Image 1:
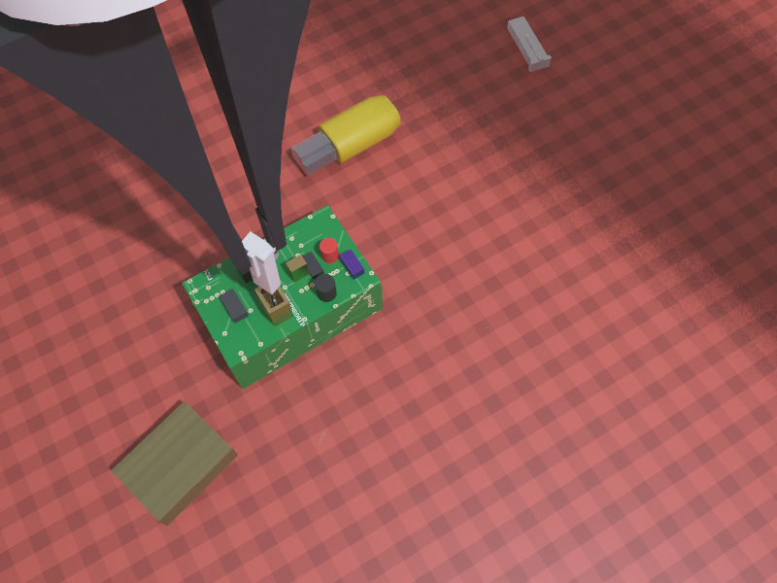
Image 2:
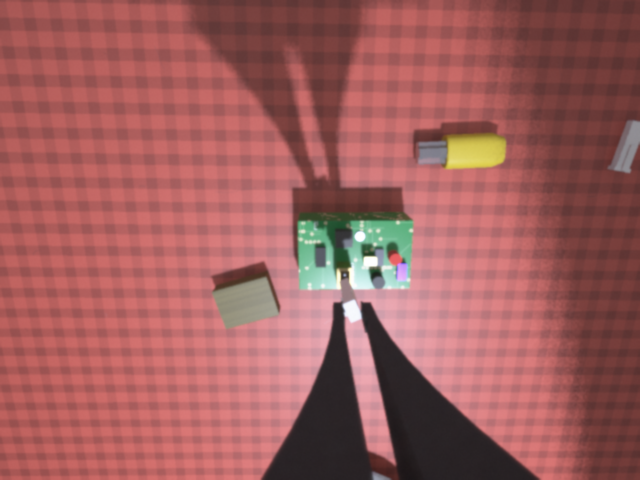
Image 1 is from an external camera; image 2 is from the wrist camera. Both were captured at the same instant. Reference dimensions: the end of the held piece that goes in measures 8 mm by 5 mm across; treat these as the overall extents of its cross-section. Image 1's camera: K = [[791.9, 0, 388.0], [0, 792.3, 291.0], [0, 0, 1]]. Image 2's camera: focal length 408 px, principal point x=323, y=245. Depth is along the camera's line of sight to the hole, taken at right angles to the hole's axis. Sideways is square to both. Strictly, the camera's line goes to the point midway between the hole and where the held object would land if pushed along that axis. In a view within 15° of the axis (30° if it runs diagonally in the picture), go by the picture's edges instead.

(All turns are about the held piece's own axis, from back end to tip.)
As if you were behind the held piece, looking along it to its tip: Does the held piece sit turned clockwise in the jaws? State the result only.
no
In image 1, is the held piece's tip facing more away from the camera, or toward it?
away
